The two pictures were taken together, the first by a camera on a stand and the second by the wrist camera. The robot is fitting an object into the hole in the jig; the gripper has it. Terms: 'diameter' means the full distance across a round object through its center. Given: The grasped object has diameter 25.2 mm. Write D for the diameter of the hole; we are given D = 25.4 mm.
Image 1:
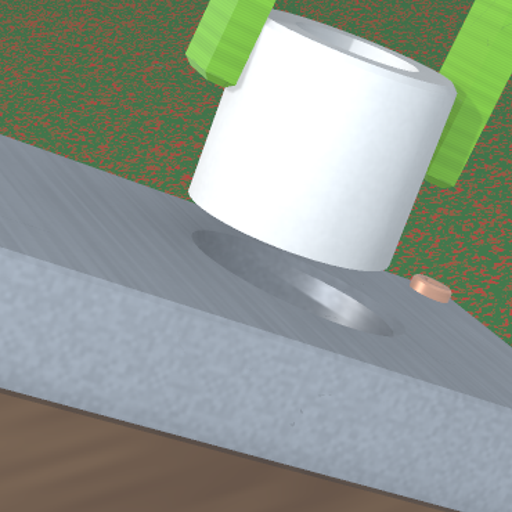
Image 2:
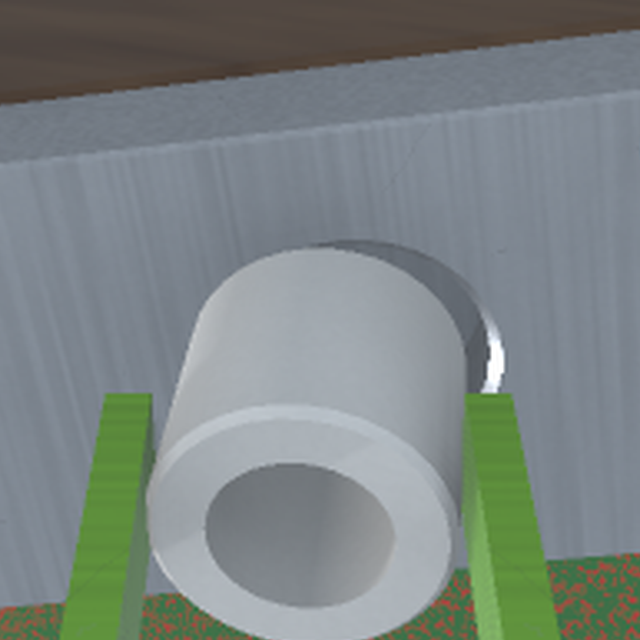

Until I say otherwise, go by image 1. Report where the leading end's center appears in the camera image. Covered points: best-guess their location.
[289, 226]

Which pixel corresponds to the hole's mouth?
[299, 282]

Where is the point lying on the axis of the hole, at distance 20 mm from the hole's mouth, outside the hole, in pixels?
[371, 126]

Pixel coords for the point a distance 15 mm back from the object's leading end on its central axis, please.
[334, 107]

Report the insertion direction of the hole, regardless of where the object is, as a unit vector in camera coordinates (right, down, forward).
[-0.42, 0.88, 0.21]

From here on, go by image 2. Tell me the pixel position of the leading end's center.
[327, 365]

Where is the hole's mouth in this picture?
[356, 364]

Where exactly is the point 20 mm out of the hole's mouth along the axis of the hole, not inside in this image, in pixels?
[356, 505]

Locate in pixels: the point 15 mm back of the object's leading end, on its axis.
[309, 475]

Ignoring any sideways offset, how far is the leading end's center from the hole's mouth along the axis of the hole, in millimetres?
5.1 mm

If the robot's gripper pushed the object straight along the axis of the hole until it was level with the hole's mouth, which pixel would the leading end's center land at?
[328, 333]

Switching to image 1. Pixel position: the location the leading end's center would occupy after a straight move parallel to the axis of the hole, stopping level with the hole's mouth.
[271, 265]

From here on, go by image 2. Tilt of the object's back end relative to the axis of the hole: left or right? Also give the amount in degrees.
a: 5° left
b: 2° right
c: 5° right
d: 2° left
a

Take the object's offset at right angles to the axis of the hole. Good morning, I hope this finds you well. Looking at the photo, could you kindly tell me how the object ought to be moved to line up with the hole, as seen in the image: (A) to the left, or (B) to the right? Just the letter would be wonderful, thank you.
B

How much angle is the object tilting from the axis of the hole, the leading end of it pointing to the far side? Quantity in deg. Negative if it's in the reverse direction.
-1

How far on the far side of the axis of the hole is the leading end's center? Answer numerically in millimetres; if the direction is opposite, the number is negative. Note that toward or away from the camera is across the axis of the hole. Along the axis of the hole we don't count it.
-3.5

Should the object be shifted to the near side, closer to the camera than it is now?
No

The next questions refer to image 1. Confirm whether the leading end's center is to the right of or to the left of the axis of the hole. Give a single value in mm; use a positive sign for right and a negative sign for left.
-3.8

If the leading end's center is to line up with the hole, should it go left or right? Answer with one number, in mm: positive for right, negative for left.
3.8
